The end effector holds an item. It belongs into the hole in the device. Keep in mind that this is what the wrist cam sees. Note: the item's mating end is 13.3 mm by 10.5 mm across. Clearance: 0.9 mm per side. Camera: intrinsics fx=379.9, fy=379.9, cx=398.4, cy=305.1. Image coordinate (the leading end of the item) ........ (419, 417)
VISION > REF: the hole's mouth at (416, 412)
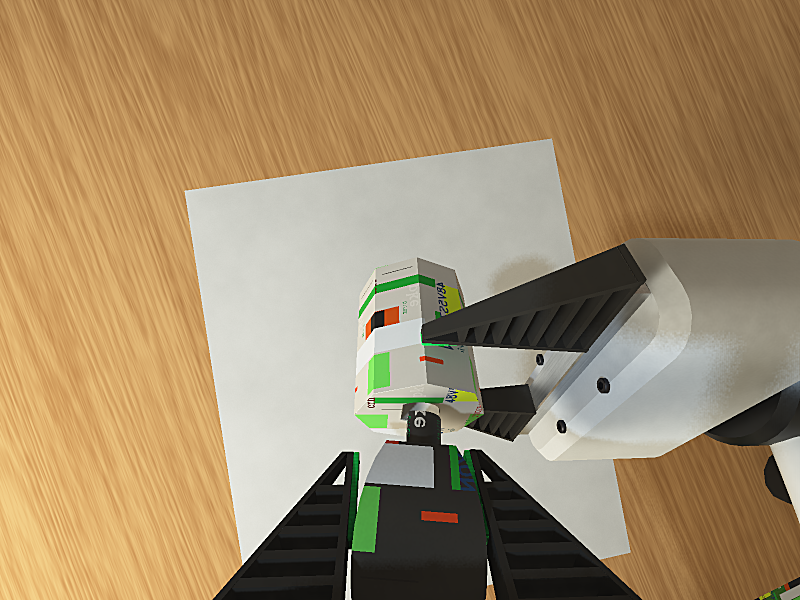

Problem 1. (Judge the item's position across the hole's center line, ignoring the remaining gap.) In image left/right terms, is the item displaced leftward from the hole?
No
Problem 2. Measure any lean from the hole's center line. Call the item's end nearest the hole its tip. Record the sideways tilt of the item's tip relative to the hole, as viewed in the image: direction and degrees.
Right, 6°
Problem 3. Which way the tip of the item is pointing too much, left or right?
It points too much to the right.
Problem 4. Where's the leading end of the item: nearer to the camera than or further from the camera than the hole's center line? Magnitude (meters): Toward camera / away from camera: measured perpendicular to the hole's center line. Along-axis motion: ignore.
0.0068 m nearer
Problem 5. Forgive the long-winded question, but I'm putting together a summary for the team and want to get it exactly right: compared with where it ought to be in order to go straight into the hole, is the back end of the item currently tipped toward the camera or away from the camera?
Away
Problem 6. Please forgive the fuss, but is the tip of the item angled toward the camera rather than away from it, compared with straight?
Yes
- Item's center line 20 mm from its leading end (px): (417, 487)
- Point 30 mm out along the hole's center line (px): (422, 513)
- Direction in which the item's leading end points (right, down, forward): [0.07, -0.81, 0.59]
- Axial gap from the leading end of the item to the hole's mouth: 0.0047 m
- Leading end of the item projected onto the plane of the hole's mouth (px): (418, 403)
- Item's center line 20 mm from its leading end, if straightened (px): (424, 487)
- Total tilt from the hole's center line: 6°
